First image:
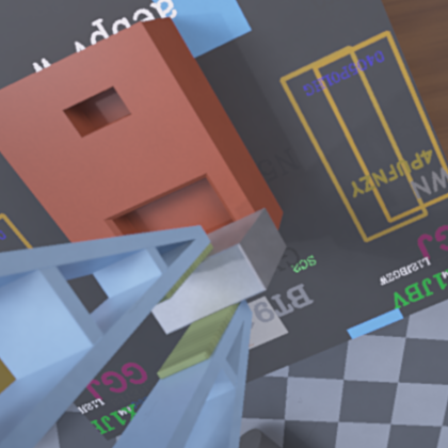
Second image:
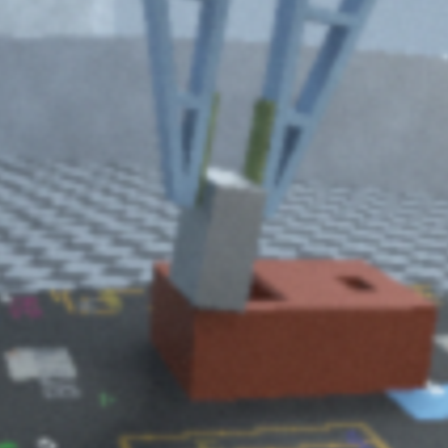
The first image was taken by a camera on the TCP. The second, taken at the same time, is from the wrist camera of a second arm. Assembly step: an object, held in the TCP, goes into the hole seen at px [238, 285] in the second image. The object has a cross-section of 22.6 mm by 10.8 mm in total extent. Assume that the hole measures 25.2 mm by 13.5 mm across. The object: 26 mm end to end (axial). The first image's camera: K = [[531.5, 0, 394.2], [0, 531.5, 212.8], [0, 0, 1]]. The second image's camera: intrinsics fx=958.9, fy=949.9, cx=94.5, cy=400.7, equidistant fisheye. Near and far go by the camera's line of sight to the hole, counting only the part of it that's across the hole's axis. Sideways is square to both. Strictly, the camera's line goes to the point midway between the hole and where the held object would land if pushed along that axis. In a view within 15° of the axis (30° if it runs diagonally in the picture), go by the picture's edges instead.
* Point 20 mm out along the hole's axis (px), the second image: [243, 199]
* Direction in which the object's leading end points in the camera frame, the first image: [-0.04, -0.28, 0.96]
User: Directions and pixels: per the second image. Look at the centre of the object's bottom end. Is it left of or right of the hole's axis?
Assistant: Left
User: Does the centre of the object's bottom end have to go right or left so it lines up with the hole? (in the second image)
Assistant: Right
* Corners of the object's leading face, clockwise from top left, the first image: [182, 245], [265, 207], [286, 246], [205, 282]
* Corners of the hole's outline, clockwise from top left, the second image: [195, 271], [249, 270], [285, 300], [226, 301]
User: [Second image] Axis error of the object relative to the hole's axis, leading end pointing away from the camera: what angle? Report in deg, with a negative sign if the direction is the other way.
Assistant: -2
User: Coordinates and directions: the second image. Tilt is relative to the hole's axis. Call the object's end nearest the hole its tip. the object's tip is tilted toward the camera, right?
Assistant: yes
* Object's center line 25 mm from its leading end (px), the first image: [202, 288]
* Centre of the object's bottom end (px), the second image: [204, 295]
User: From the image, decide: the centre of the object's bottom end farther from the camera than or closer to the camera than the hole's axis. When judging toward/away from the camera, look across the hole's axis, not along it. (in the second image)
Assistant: Closer
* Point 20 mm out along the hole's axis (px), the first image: [144, 264]
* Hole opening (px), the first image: [173, 224]
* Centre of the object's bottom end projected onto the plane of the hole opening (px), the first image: [235, 244]
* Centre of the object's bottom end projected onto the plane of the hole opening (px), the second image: [204, 298]
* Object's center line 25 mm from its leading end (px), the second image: [225, 181]
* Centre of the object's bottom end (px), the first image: [234, 245]
